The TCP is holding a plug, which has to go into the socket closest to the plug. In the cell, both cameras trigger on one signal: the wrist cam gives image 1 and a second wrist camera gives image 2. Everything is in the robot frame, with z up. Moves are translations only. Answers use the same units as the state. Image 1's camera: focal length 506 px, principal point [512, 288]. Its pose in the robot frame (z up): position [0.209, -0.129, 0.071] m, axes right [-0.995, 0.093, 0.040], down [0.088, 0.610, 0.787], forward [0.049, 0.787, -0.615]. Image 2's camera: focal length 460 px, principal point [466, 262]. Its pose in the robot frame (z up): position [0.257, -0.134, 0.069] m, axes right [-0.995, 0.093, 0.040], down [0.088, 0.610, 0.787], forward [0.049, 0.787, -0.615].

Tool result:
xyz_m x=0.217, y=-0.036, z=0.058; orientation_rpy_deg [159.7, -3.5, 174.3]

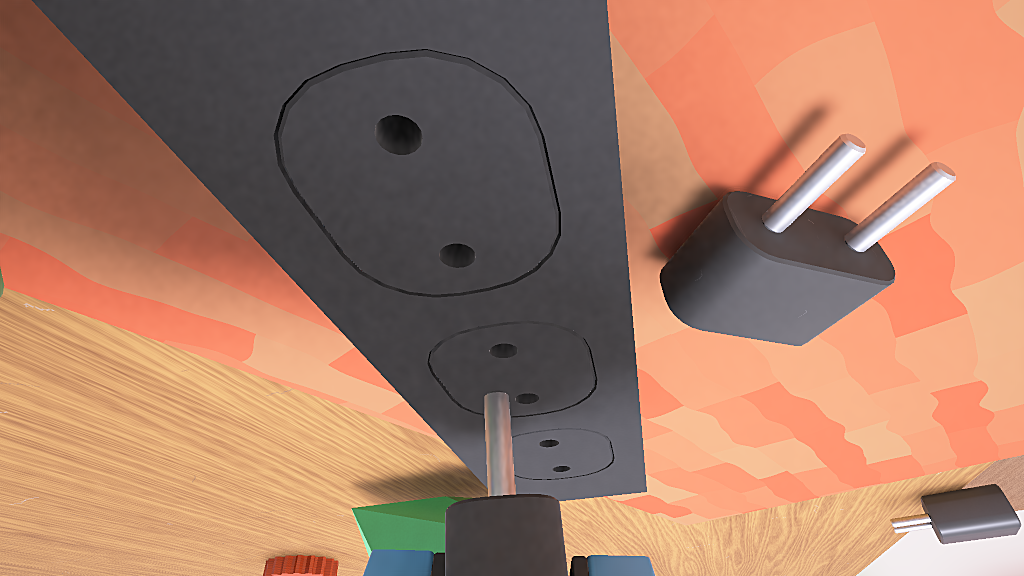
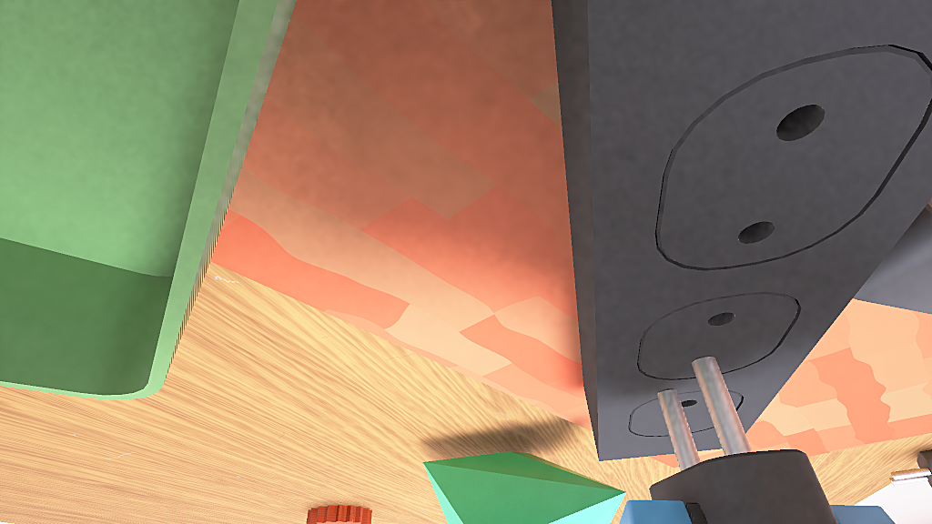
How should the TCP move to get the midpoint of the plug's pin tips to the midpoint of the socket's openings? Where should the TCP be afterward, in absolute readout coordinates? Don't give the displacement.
x=0.212, y=-0.044, z=0.055
